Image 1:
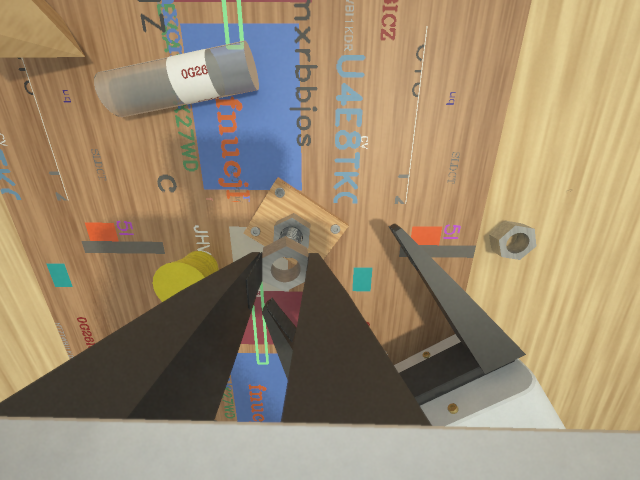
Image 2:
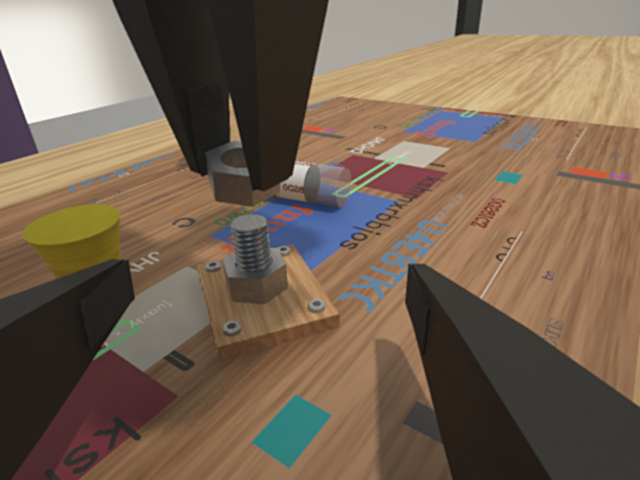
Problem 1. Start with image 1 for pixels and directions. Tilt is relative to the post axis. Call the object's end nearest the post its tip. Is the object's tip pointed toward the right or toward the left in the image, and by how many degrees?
Toward the left, 11°
